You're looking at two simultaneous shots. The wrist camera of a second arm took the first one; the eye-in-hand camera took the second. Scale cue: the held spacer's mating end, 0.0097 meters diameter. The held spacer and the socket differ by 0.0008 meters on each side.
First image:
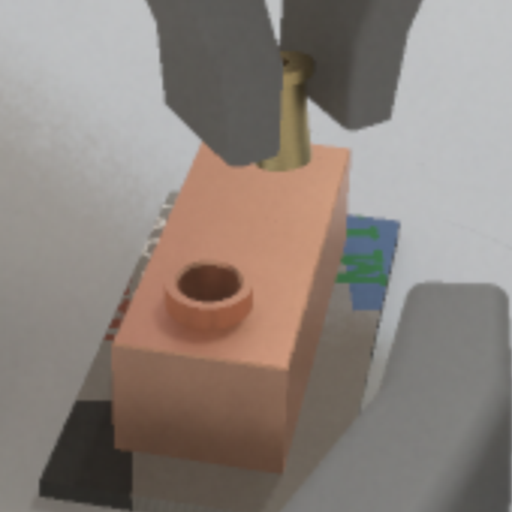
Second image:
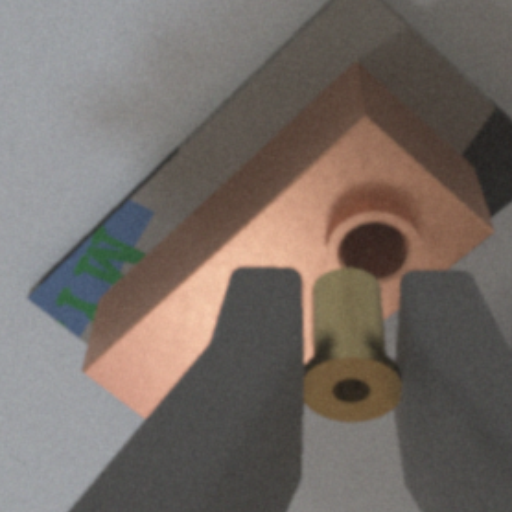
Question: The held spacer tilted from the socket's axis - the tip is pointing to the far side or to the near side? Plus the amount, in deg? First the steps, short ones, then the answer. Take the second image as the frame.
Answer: If it were straight, the held spacer would be seen about 34° from end-on
It's seen about 47° from end-on
Its back end leans 47 - 34 = 13° to the far side, so its tip points to the near side
So: Near side, 13 degrees
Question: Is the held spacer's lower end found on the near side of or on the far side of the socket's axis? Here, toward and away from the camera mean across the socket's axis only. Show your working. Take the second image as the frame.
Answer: The second image: tip at (346, 292), socket at (374, 253)
The first image: tip at (283, 160), socket at (209, 280)
Let g be the gap along the axis, d the offset away from the second image's camera, and s the offset to the right in the second image
s ≈ -4.9 mm
In the second image it looks 4.9 mm out along the axis: 0.53 g + 0.85 d + 0.02 s = 4.9
In the first image it looks 20.3 mm out along the axis: 0.8 g + 0.47 d - 0.38 s = 20.3
Solving: g = 30.9 mm, d = -13.4 mm
So: Near side
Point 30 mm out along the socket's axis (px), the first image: (210, 141)
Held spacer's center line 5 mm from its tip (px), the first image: (280, 132)
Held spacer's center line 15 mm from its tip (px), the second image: (350, 376)
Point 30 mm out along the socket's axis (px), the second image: (389, 361)
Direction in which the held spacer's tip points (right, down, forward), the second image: [0.08, -0.63, 0.78]
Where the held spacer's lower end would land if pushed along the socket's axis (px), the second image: (336, 187)
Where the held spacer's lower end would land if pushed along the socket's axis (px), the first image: (277, 306)
